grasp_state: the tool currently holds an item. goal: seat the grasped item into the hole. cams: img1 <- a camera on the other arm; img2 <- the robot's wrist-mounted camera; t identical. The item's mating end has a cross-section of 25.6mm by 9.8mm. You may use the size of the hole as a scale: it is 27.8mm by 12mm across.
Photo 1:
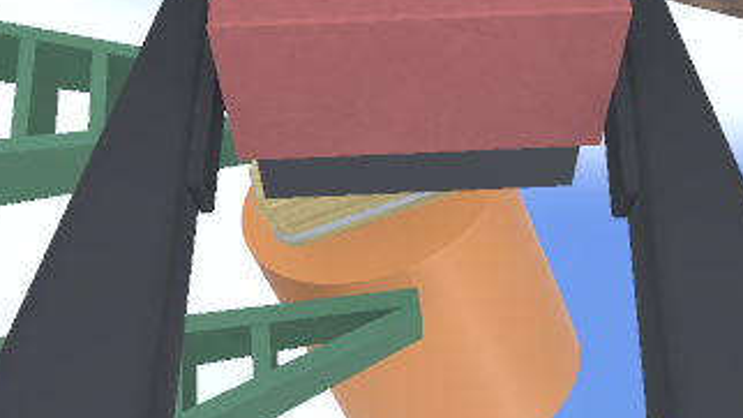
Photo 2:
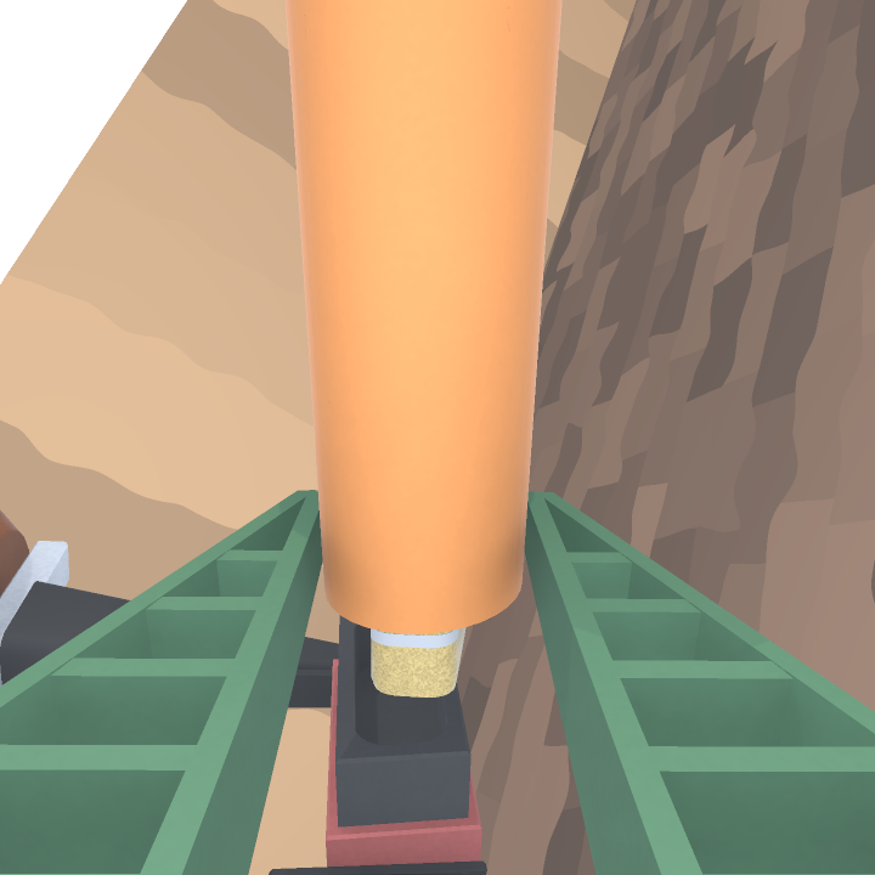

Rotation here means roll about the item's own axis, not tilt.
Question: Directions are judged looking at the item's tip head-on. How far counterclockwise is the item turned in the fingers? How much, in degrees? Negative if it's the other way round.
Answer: +7
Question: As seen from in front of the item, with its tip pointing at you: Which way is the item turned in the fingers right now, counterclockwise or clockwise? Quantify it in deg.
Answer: counterclockwise, 7 degrees
